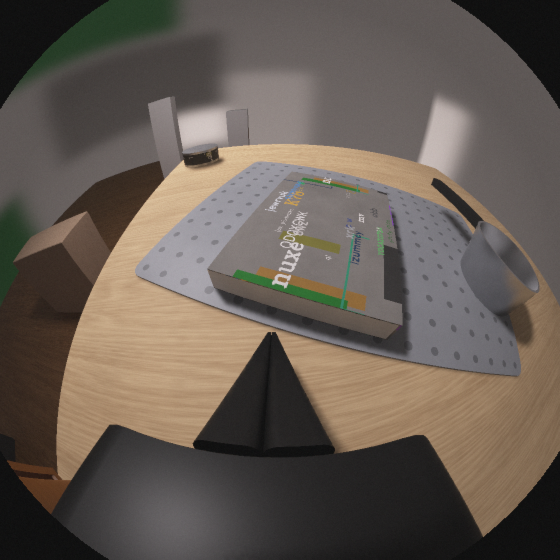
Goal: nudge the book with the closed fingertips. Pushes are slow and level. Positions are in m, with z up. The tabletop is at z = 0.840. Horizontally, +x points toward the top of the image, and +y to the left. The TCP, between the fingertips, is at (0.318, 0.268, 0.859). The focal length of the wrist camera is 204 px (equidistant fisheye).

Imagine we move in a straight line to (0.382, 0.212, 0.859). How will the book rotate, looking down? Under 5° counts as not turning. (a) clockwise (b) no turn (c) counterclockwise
c

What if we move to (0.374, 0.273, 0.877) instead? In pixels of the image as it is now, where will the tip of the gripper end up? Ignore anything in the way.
(266, 250)

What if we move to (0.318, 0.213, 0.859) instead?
(358, 334)

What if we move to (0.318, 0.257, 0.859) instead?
(289, 336)

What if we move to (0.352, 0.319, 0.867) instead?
(200, 282)
